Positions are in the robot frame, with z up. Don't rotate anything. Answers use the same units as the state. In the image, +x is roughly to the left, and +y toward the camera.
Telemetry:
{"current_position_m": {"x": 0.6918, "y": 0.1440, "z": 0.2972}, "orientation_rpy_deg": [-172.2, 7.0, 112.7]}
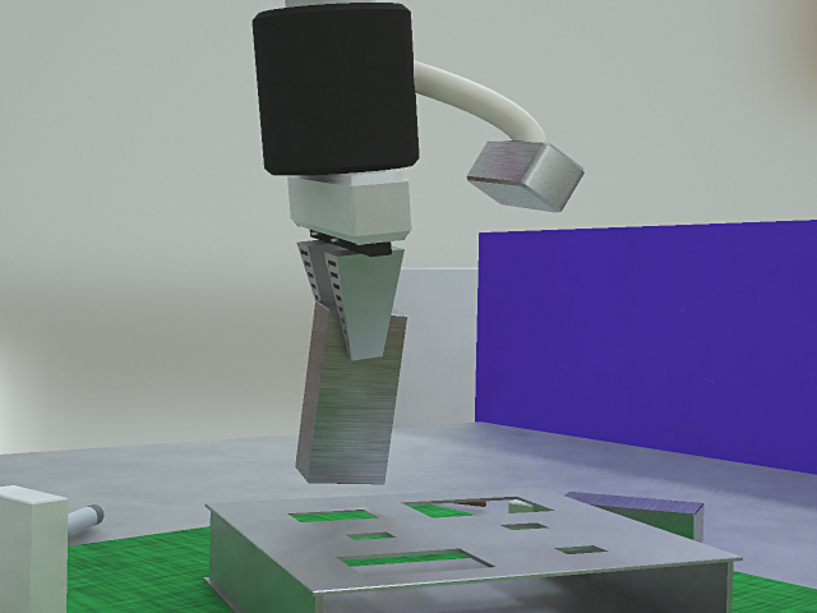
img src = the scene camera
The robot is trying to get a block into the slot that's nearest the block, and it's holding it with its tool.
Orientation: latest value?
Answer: [-172.2, 7.0, 112.7]
